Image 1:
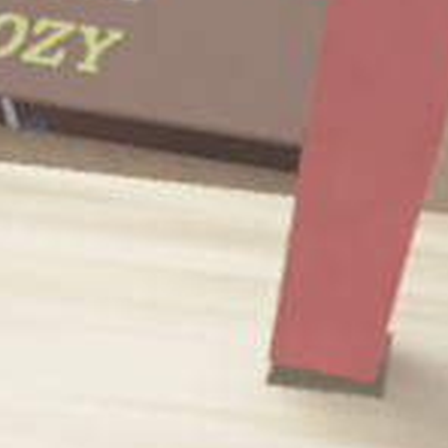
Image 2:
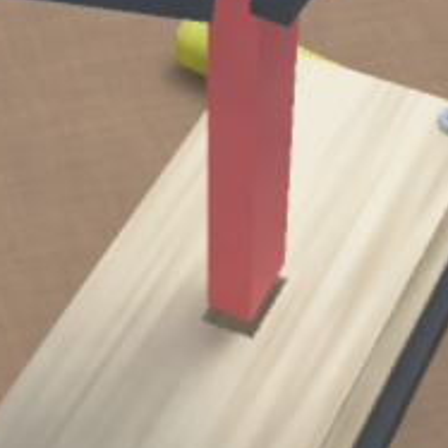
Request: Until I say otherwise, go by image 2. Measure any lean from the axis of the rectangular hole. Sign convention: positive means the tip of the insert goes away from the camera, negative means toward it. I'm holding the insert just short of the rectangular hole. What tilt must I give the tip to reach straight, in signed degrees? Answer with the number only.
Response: -8
